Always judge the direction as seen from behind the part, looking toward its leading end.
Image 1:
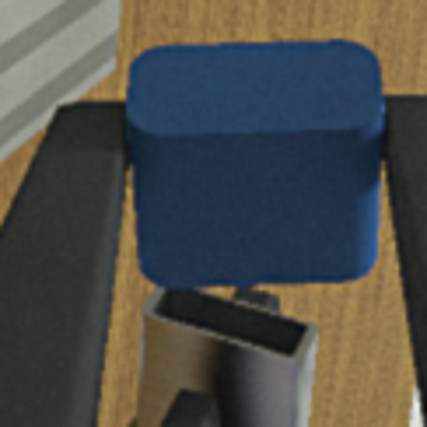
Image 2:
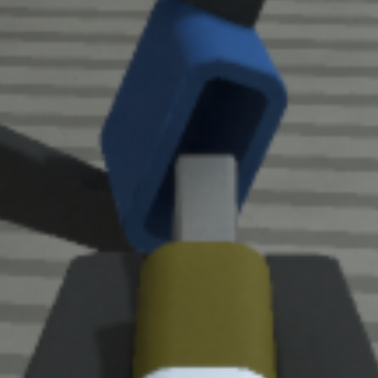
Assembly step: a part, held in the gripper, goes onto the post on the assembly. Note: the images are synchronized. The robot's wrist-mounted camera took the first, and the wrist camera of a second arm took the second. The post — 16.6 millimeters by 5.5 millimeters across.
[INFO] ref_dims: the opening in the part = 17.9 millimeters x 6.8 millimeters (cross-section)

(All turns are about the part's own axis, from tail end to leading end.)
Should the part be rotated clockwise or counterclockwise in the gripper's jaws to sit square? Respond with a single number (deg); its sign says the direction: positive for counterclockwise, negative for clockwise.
-1
